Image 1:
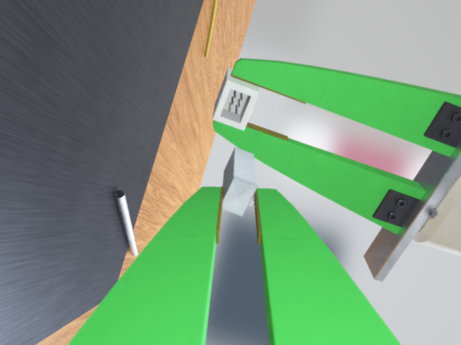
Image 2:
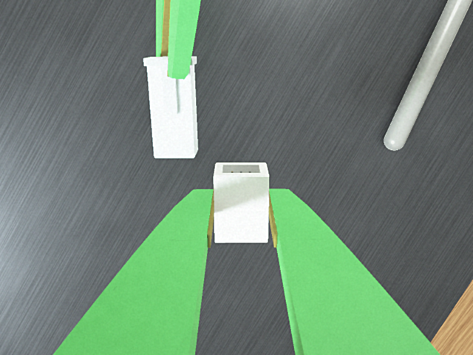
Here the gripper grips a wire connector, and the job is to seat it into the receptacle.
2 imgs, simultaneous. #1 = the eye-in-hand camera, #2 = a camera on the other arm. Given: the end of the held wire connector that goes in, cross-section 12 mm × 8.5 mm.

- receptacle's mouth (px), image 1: (235, 106)
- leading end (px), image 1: (238, 162)
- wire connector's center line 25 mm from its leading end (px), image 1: (238, 192)
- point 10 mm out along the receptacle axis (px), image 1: (235, 114)
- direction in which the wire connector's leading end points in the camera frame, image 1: [0.02, -0.45, 0.89]
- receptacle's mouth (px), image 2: (241, 168)
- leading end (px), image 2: (176, 154)
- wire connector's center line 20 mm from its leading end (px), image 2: (172, 88)
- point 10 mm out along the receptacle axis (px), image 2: (241, 139)
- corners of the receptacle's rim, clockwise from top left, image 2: (222, 164), (259, 164), (260, 172), (222, 173)
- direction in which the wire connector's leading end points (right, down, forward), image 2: [0.01, 0.95, 0.32]
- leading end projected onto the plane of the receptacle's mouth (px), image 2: (178, 177)
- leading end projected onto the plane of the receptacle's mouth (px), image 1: (238, 154)
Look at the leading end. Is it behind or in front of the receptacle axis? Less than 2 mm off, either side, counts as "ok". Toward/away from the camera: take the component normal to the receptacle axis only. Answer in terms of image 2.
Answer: in front
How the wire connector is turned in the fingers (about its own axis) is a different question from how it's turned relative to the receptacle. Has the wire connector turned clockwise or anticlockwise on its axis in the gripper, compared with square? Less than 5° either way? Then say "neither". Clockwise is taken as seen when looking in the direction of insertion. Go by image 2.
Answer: clockwise
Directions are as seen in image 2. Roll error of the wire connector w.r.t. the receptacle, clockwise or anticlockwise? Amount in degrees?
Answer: clockwise, 2°
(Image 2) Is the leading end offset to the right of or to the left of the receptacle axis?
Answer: left
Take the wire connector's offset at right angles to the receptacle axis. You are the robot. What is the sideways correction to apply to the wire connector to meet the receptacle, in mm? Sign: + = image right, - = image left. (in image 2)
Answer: +20.5 mm
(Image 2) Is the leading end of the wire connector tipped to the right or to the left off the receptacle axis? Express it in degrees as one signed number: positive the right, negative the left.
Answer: 1
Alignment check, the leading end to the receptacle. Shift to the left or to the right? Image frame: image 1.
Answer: left
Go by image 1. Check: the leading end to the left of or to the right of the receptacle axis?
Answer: right
